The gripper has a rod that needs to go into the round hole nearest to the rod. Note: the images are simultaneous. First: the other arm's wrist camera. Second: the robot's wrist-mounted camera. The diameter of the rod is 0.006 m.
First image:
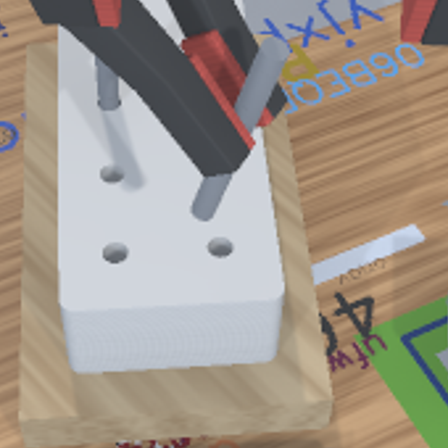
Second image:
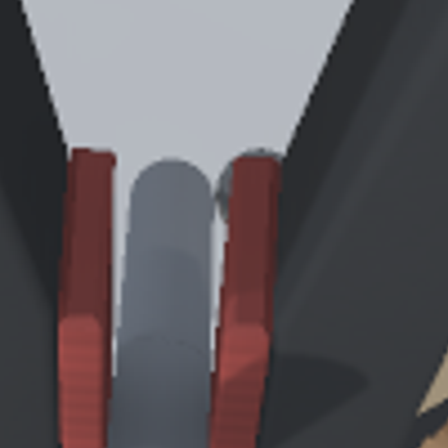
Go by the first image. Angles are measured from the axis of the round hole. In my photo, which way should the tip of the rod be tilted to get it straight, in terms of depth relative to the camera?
Toward the camera
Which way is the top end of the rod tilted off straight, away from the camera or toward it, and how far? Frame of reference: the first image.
Toward the camera, 7 degrees
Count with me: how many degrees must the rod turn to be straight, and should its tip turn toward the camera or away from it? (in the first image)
7 degrees, toward the camera.
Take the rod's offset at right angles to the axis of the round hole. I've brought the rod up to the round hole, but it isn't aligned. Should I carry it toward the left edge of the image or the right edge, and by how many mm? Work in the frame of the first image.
The right edge, 4.7 mm
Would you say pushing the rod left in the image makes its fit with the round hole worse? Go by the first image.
Yes
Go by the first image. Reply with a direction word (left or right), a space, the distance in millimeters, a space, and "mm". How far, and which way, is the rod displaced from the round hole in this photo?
left 4.7 mm
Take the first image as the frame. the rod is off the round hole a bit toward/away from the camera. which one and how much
toward, 5.2 mm
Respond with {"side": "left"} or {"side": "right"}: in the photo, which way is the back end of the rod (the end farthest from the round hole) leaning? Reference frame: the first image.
{"side": "right"}
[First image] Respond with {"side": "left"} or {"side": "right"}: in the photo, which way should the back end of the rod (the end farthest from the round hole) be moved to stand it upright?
{"side": "left"}
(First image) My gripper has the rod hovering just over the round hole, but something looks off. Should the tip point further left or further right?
Further right.
